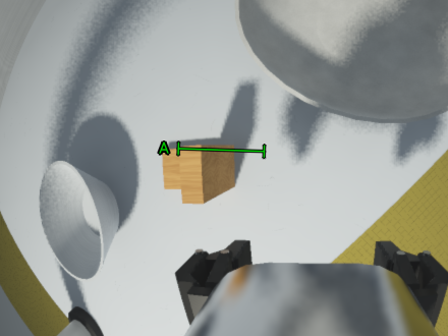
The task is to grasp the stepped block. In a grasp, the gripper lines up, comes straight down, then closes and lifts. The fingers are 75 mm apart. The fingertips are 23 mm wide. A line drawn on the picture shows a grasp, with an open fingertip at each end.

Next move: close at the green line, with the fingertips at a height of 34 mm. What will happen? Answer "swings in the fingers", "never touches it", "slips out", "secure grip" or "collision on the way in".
secure grip
